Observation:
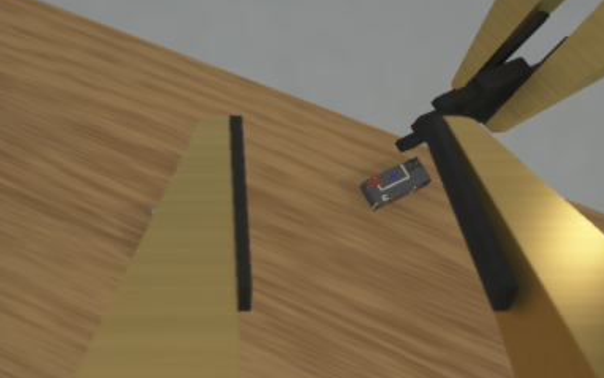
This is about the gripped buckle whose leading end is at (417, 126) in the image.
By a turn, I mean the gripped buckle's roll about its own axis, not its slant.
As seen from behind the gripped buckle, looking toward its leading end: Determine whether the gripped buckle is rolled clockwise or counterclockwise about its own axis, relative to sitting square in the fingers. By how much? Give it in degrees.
Counterclockwise, 9°
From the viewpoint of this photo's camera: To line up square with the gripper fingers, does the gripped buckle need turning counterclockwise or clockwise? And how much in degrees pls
Counterclockwise, 9°
